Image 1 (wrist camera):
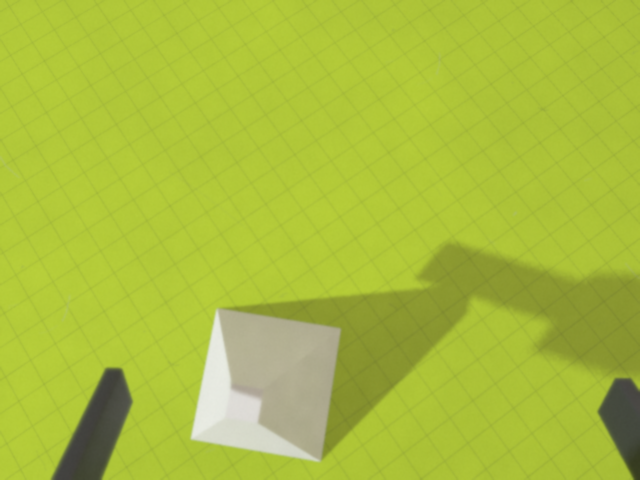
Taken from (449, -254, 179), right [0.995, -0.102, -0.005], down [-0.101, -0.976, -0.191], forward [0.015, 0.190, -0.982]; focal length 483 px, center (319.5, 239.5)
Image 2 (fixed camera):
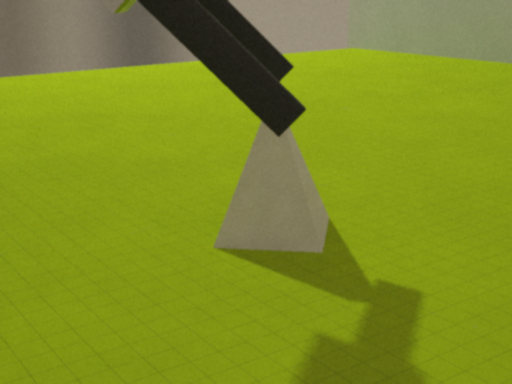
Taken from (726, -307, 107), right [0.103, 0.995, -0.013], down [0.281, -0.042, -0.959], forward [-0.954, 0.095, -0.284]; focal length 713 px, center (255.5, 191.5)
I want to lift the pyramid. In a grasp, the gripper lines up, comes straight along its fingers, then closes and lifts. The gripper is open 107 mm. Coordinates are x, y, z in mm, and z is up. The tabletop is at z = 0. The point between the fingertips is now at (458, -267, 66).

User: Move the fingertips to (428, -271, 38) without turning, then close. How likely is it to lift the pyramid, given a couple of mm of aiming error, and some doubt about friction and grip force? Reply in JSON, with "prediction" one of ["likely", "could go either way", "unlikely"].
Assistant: {"prediction": "likely"}
